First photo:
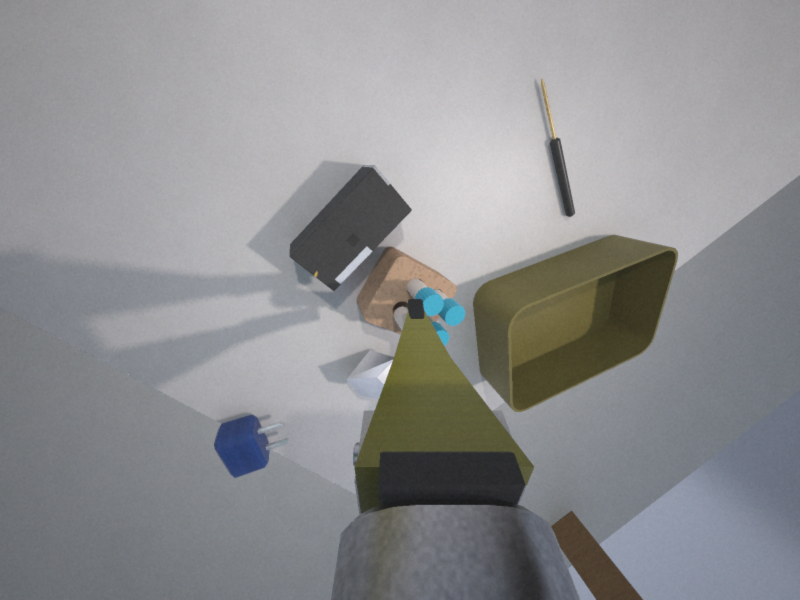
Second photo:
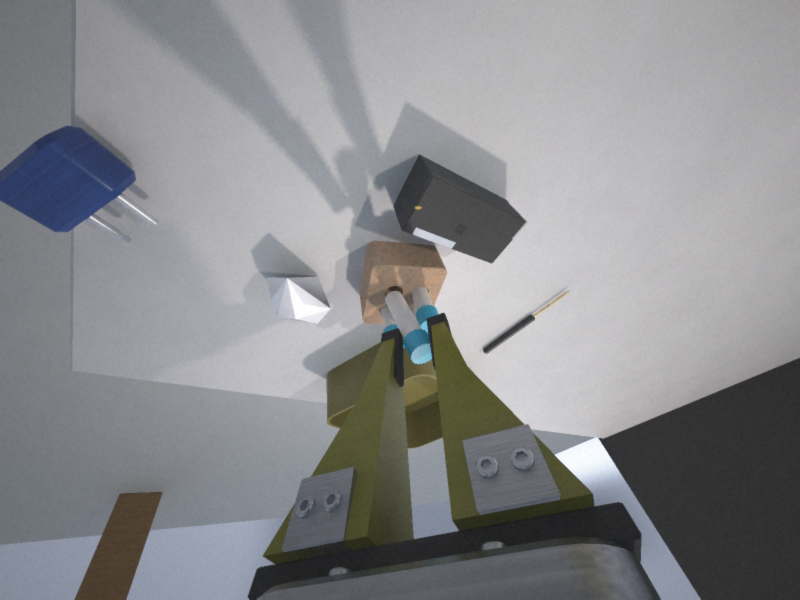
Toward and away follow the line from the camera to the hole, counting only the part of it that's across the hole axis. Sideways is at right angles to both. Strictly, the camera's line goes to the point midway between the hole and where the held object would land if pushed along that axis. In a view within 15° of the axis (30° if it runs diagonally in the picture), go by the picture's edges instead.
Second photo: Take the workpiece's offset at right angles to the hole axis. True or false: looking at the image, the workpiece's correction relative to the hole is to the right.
True
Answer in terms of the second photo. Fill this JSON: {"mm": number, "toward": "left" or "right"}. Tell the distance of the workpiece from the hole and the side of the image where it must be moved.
{"mm": 1.1, "toward": "right"}
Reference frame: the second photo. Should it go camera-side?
No.
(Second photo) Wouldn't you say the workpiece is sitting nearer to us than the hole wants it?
Yes
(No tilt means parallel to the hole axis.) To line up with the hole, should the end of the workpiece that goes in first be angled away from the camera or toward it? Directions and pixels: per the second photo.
toward
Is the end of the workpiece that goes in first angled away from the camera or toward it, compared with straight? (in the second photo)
away
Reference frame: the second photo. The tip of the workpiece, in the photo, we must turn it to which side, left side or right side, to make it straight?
right
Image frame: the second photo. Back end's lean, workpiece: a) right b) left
a
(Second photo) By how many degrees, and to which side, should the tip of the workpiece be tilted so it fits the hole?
9° to the right
